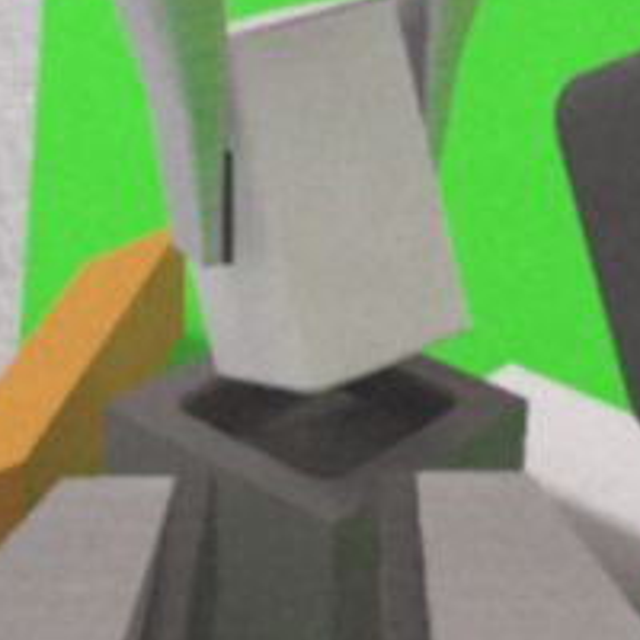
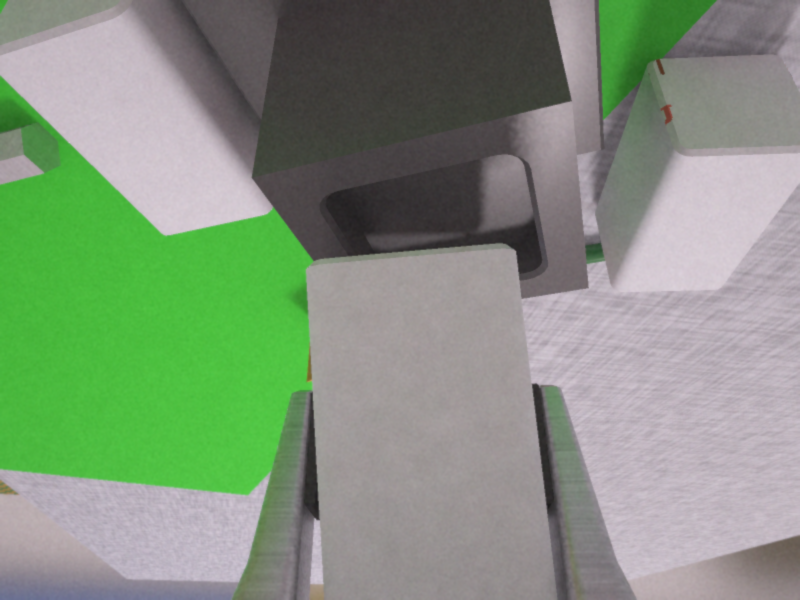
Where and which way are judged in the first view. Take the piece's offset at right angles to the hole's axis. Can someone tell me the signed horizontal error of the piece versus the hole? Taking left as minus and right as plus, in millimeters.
+3.3 mm

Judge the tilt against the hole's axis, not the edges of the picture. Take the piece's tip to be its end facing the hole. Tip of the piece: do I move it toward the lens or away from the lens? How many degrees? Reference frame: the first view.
Away from the lens, 16°

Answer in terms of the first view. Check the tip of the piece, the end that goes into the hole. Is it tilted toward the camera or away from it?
Toward the camera

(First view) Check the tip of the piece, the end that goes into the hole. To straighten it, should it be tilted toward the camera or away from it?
Away from it

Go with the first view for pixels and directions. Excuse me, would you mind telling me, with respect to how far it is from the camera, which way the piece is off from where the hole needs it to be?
Too far from the camera

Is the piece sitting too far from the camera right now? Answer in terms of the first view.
Yes

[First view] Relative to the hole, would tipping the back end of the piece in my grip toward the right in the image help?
Yes

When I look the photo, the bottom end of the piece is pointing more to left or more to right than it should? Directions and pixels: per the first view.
right

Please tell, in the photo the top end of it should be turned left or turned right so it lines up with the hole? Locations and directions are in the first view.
right
